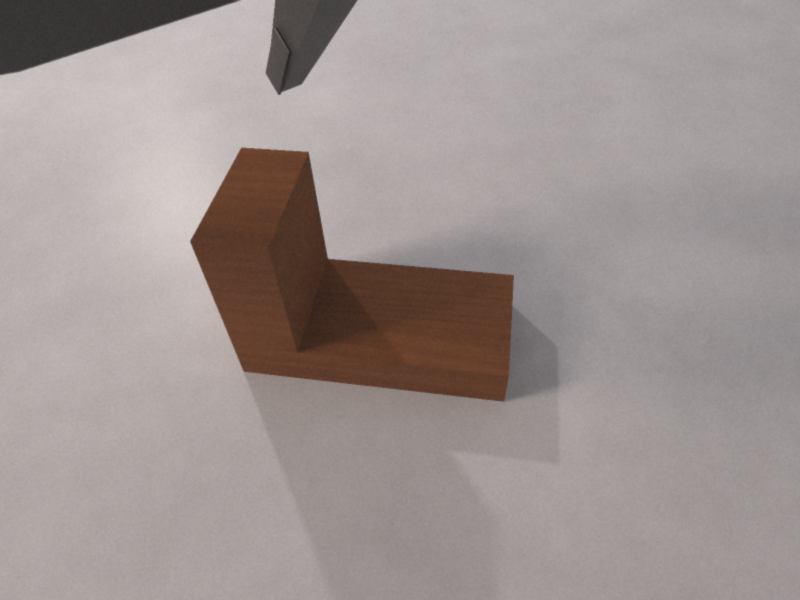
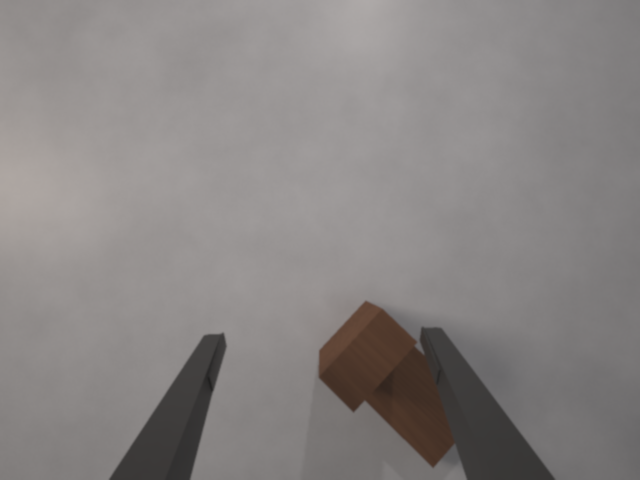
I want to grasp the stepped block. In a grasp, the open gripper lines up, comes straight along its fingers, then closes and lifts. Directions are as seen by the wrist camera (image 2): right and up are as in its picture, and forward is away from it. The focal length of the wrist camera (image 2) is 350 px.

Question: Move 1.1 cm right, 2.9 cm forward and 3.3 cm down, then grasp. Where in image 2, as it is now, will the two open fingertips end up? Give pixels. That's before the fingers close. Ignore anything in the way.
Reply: (267, 395) and (426, 390)

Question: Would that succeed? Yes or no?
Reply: No

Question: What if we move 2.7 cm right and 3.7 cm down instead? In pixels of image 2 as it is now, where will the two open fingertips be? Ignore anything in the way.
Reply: (299, 441) and (493, 435)

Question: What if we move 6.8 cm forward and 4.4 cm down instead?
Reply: (258, 383) and (385, 379)

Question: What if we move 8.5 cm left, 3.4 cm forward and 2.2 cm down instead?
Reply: (61, 366) and (215, 361)

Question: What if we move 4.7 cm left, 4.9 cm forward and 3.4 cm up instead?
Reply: (158, 243) and (298, 239)

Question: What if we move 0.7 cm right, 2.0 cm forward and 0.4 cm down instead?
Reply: (256, 334) and (424, 329)

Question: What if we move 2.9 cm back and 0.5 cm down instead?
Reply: (197, 388) and (450, 380)

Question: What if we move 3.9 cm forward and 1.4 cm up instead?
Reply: (247, 287) and (396, 283)

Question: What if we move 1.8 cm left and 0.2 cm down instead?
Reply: (177, 345) and (372, 339)
